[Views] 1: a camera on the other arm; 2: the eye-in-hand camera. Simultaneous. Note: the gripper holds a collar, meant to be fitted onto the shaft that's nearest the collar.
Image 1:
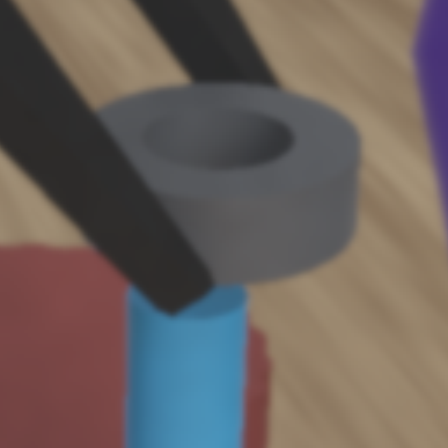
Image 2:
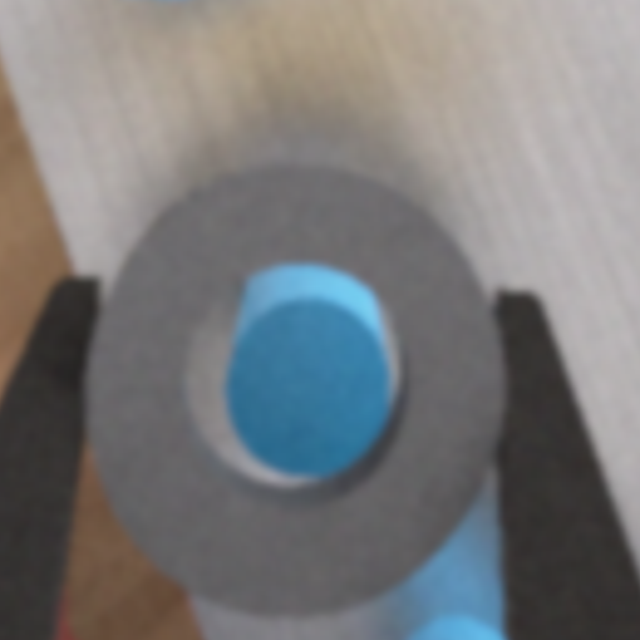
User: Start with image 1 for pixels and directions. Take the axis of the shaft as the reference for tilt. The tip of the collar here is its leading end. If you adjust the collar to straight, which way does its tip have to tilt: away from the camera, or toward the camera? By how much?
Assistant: Toward the camera, 2 degrees

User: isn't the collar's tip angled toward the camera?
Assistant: no

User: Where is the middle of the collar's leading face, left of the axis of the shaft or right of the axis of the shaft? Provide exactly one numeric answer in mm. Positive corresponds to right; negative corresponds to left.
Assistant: 2.2

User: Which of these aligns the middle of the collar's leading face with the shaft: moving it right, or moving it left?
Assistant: Left

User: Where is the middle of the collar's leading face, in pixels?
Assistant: (215, 222)

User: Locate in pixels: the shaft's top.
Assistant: (187, 293)

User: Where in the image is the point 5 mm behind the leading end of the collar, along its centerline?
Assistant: (217, 169)

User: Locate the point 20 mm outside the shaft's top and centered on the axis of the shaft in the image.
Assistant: (193, 73)

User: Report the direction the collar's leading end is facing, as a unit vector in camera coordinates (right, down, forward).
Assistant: [0.03, 0.88, 0.47]

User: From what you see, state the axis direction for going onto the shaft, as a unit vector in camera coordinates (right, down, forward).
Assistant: [0.02, 0.90, 0.44]

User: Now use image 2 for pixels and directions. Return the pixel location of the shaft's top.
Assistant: (308, 387)

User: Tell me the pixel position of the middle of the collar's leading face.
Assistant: (292, 367)

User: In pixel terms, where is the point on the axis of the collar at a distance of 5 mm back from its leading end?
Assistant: (295, 378)

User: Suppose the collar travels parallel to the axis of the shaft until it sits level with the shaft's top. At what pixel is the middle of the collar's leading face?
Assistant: (293, 352)

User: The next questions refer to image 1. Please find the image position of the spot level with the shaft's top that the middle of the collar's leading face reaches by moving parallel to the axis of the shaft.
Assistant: (213, 292)

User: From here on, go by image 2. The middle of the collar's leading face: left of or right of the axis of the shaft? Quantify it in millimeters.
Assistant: 1.0 mm left

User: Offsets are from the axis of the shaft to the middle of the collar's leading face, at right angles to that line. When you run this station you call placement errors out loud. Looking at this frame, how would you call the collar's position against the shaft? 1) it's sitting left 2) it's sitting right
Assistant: 1
